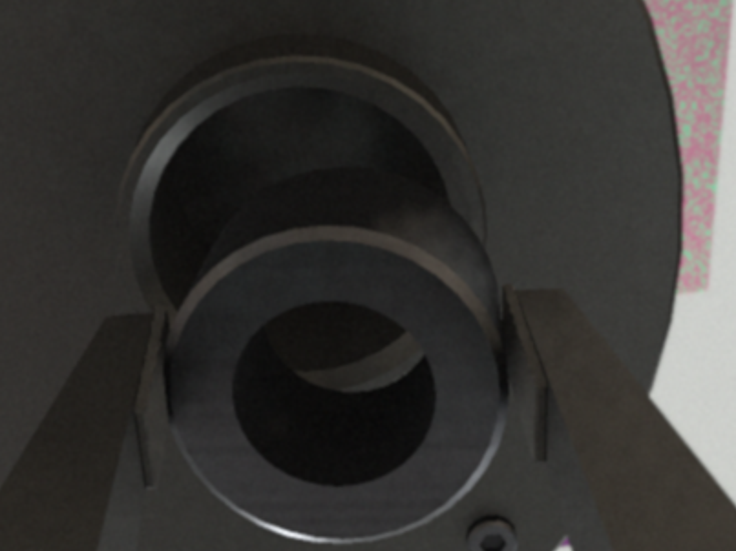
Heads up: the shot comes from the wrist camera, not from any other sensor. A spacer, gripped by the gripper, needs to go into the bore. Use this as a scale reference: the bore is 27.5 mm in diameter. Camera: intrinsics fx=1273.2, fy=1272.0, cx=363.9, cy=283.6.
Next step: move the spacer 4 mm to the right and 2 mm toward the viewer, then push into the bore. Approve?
No. That move goes the wrong way. Tilt the spacer's back end 6° to the right and 3° away from the viewer, pivoting on its leading end. Move the spacer 4 mm to the left and 2 mm toward the viewer. Then slide it straight in.
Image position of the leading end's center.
[349, 311]
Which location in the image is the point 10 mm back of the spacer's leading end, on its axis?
[340, 360]
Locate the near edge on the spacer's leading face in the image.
[343, 166]
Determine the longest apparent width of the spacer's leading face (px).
299
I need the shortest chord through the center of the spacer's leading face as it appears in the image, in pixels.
276
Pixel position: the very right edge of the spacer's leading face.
[499, 310]
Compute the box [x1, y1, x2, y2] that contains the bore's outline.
[147, 92, 453, 378]
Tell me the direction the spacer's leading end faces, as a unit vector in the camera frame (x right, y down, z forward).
[0.06, -0.35, 0.94]
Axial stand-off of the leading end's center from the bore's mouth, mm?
11 mm
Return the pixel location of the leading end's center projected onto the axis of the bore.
[302, 289]
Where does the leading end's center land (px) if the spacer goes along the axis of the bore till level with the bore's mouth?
[344, 262]
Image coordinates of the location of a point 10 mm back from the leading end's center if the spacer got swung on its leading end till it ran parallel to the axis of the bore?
[354, 366]
